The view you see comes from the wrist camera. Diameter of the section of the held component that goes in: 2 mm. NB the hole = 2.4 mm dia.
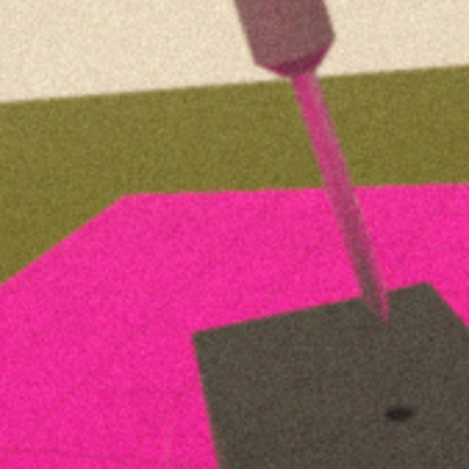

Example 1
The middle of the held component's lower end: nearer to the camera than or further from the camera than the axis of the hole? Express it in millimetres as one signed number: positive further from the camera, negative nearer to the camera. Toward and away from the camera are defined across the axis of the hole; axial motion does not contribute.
-0.9

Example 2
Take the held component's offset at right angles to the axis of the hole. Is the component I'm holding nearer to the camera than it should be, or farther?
It's nearer than it should be.

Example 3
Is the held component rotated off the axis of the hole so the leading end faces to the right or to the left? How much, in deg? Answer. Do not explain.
8 degrees right

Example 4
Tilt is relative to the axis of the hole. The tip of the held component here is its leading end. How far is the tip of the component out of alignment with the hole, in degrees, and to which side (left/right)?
8 degrees, right

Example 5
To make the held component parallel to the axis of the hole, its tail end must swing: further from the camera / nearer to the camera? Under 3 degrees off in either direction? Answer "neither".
neither

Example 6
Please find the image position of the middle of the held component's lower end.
(385,328)

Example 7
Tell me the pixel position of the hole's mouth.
(400,414)

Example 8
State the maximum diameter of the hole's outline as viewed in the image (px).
31

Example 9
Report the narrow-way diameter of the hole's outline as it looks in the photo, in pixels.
15

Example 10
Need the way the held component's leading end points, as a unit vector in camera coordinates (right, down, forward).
[0.33, 0.91, 0.25]

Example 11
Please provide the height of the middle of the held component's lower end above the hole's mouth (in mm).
7.9

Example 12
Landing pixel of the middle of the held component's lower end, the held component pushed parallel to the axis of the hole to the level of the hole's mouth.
(399,419)

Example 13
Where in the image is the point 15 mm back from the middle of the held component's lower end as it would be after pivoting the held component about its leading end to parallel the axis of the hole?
(356,142)
